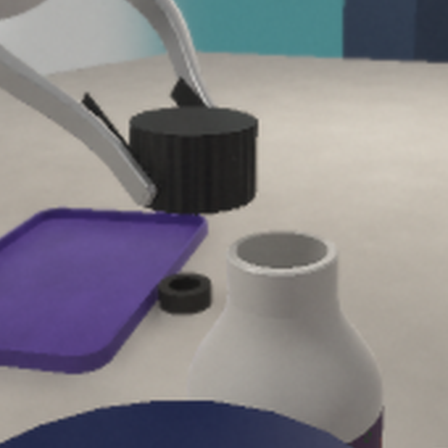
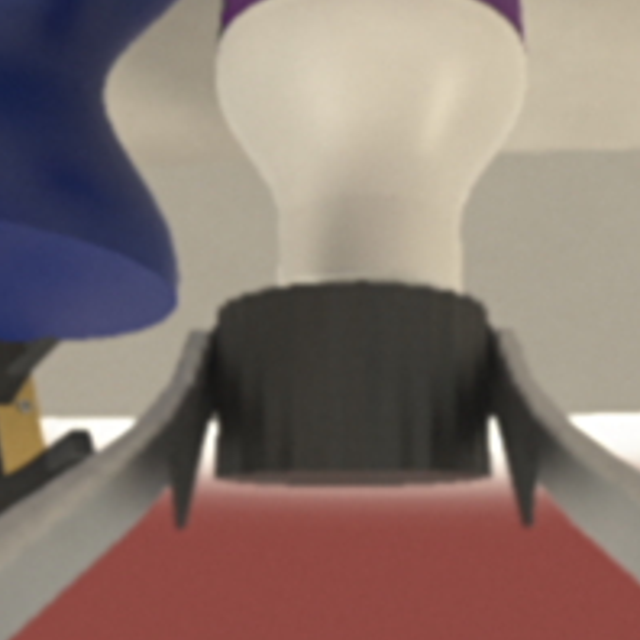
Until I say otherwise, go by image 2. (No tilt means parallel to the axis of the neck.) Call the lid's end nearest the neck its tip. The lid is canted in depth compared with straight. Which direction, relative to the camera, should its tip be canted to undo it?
Away from the camera
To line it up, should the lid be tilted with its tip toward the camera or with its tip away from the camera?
Tilt it 3° with its tip away from the camera.
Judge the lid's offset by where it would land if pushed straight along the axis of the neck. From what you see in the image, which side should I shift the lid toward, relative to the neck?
The right
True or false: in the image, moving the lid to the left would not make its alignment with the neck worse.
False
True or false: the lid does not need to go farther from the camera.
False
